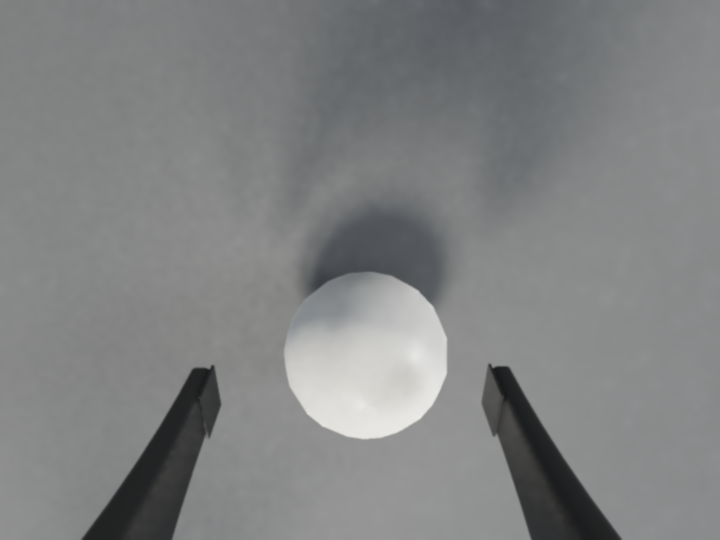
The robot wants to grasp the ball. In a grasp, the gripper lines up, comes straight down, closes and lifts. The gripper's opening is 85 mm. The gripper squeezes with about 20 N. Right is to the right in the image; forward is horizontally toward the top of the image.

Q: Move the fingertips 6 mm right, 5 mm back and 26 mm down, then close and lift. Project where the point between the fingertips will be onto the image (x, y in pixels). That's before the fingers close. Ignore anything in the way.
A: [368, 346]

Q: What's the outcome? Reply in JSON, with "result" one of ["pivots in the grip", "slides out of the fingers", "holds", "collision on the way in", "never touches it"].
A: {"result": "holds"}
